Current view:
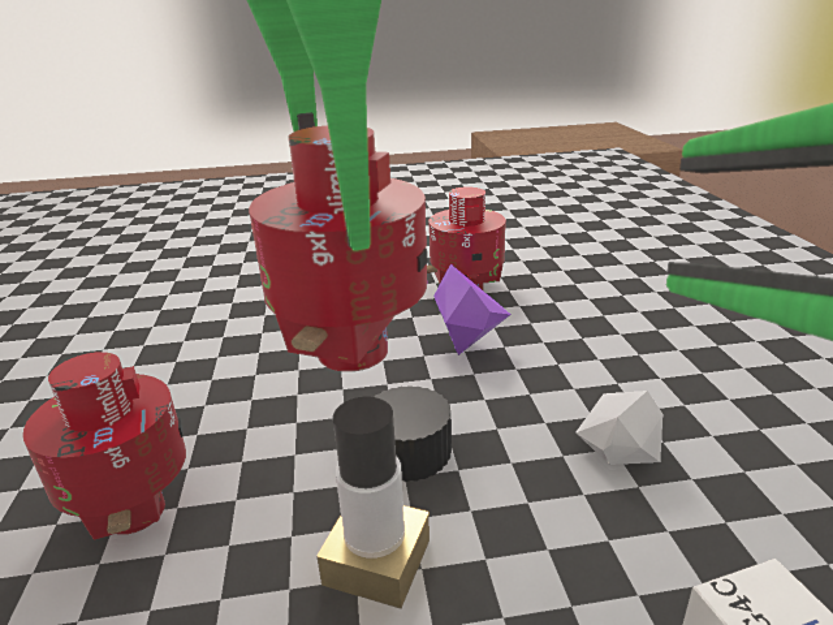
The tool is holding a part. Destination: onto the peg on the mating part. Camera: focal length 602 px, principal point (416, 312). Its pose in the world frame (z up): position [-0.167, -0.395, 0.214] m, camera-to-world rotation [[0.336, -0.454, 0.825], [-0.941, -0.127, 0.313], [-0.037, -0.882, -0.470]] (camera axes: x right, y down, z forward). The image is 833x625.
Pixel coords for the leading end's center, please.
(353, 352)

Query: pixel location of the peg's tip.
(362, 414)

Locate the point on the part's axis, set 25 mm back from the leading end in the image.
(347, 293)

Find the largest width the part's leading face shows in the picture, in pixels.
71

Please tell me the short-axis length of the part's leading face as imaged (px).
37

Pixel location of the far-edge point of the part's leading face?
(351, 334)

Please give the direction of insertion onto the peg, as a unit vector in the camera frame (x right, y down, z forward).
[0.04, 0.88, 0.47]

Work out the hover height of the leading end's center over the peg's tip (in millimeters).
15.5

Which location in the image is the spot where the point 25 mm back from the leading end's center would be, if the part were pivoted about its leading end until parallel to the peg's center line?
(346, 293)

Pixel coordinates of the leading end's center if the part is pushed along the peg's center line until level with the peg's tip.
(356, 385)

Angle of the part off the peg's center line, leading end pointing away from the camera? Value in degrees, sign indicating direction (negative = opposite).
1

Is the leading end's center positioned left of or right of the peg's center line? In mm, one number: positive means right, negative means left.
-1.4

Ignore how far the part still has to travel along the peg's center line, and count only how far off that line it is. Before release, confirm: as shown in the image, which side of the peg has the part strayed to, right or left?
Left

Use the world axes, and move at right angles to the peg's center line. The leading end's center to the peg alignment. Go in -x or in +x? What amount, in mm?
16.0 mm -x

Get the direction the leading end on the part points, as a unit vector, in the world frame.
[0.01, 0.01, -1.00]

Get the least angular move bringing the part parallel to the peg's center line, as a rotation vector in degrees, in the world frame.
[-1, 1, 0]

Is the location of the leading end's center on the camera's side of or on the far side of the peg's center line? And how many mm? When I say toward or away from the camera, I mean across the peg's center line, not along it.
18.8 mm to the far side

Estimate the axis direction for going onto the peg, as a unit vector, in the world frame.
[0.00, 0.00, -1.00]

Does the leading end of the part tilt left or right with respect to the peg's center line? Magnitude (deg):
0 degrees

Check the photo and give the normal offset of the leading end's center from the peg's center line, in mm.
18.9
